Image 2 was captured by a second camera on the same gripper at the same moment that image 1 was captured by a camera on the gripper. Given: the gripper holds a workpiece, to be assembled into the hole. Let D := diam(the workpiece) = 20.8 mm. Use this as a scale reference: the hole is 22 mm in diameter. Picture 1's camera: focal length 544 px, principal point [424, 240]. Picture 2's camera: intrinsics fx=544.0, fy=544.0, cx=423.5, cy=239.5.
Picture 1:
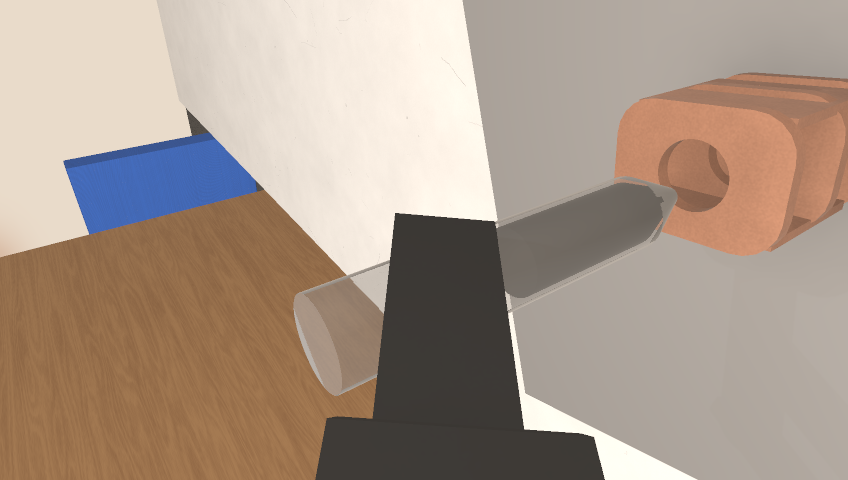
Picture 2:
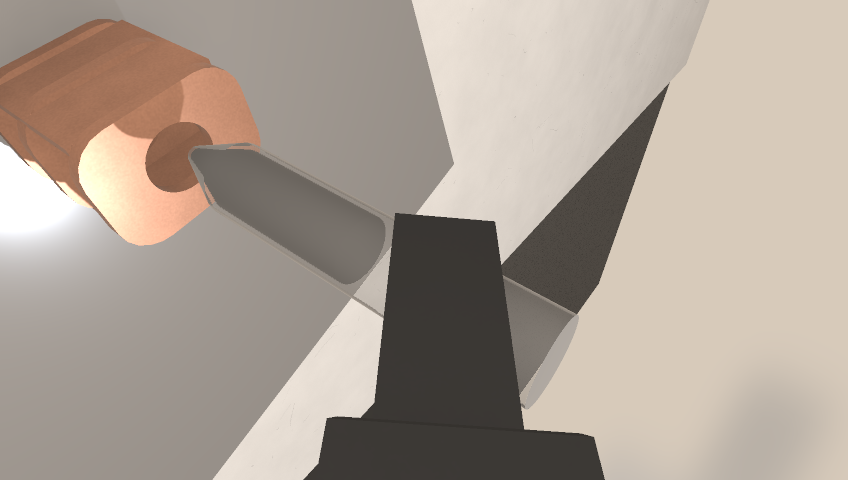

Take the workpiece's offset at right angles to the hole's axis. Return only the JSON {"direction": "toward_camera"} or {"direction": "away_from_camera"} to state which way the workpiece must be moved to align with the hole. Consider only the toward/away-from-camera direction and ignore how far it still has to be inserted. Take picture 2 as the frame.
{"direction": "away_from_camera"}
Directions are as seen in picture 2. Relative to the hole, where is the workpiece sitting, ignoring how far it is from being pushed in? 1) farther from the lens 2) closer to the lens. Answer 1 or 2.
2
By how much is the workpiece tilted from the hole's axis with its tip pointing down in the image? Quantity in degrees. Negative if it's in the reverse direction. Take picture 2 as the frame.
0
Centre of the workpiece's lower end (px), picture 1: [669, 195]
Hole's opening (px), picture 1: [691, 176]
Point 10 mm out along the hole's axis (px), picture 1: [671, 184]
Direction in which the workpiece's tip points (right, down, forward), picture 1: [0.82, -0.29, 0.49]
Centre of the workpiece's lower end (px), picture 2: [196, 154]
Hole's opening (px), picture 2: [181, 157]
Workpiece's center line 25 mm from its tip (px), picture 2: [254, 188]
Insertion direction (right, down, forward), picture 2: [-0.80, -0.43, 0.43]
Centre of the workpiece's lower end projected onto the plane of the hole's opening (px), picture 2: [178, 144]
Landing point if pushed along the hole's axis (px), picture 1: [685, 189]
